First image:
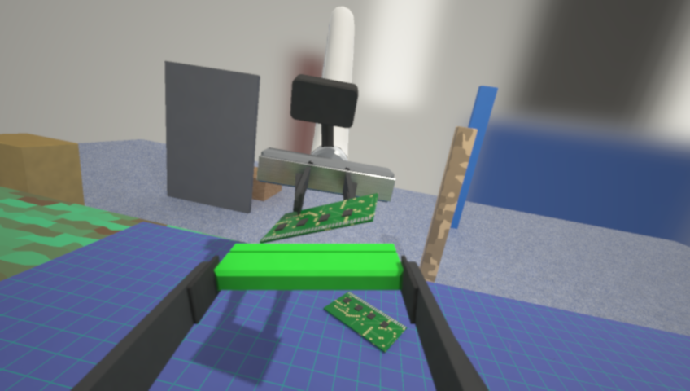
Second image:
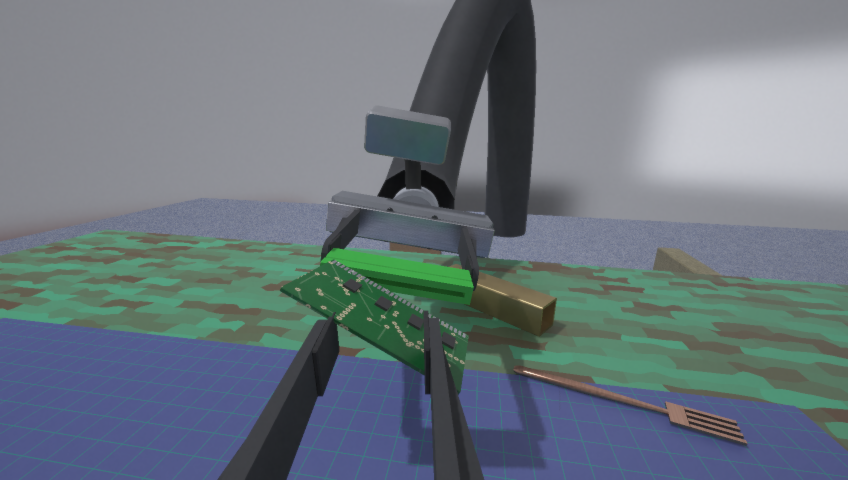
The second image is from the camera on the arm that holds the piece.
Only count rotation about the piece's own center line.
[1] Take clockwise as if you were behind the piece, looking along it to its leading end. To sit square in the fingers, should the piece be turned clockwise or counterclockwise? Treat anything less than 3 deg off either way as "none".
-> Counterclockwise
